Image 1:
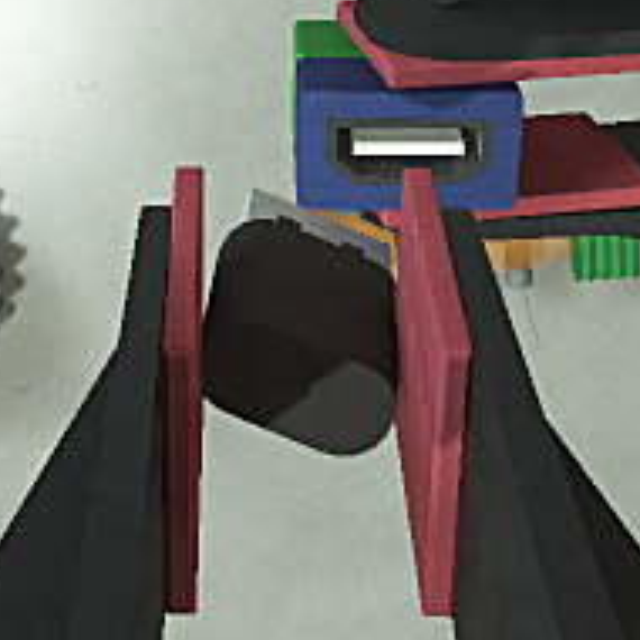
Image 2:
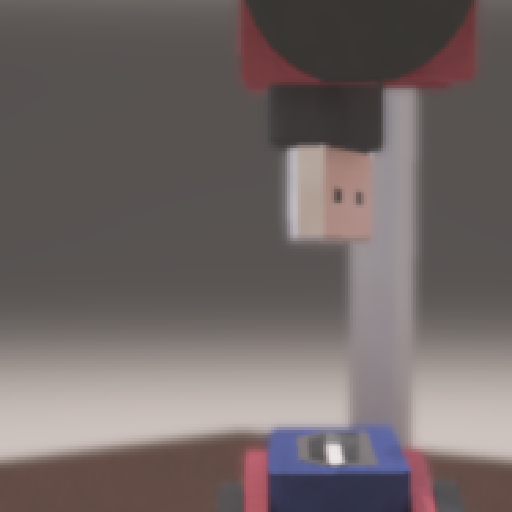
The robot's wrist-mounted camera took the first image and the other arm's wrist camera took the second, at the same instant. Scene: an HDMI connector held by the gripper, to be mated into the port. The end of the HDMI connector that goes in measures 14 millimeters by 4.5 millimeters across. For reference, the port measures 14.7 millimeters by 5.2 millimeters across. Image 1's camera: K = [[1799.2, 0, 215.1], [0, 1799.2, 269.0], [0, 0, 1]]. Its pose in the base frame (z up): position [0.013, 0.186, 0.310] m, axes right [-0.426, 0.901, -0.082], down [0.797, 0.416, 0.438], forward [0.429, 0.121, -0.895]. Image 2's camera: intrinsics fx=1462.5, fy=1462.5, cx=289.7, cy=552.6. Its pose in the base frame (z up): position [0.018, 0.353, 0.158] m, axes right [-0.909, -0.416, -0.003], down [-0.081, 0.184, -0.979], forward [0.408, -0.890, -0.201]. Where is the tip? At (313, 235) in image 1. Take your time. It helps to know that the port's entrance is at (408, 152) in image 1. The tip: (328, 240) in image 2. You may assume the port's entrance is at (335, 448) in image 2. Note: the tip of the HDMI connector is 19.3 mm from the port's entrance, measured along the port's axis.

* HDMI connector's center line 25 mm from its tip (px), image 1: (298, 370)
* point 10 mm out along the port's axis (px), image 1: (417, 192)
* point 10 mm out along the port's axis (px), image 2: (334, 346)
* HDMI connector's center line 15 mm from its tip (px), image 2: (327, 86)
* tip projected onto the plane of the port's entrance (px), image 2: (329, 428)
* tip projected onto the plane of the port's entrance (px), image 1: (306, 153)
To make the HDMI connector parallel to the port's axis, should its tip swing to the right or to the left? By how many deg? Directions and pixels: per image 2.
0°
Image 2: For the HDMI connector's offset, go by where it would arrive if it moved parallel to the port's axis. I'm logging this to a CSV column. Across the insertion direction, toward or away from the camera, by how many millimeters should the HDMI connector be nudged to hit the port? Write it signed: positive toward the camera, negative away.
10
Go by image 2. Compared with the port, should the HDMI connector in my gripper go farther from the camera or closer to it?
It should go closer to the camera.
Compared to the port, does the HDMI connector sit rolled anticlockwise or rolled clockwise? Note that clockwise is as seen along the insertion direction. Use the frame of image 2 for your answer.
clockwise
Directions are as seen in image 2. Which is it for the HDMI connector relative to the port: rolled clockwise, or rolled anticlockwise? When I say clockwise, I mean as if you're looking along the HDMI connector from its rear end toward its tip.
clockwise
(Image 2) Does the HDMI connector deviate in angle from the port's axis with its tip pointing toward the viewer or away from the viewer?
toward
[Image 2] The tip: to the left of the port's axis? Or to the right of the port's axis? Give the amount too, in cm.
left, 0.1 cm
